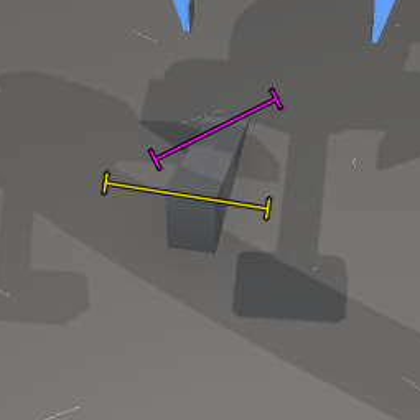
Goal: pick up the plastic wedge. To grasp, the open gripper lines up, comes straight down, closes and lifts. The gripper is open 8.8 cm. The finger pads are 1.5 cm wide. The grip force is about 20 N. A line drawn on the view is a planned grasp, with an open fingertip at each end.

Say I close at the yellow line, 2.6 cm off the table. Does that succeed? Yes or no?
Yes
